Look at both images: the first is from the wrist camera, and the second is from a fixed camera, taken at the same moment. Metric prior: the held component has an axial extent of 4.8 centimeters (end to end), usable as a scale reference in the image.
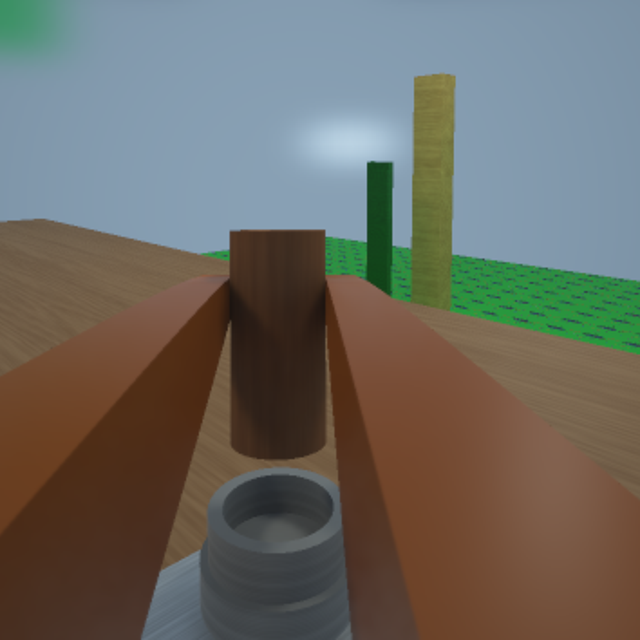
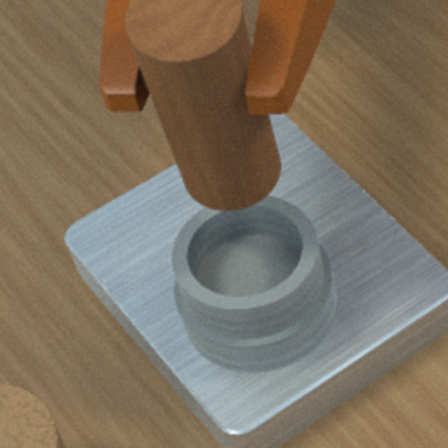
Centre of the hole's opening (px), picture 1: [278, 505]
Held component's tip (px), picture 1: [278, 440]
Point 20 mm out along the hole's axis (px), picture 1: [277, 425]
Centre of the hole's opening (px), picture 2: [244, 250]
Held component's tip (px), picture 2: [232, 169]
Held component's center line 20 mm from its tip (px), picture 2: [213, 111]
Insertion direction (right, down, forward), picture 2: [0.05, 0.52, 0.85]
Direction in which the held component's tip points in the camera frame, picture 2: [0.05, 0.42, 0.90]
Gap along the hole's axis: 20 mm
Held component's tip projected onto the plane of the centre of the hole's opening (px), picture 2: [246, 228]
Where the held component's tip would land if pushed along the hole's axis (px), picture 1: [278, 522]
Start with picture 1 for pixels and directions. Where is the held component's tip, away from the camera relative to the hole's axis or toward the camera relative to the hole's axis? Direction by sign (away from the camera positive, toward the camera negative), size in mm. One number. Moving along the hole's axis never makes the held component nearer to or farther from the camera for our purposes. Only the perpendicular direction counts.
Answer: -7
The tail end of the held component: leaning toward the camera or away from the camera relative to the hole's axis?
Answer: Away
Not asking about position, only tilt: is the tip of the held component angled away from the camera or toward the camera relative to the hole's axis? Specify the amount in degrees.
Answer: Toward, 6°
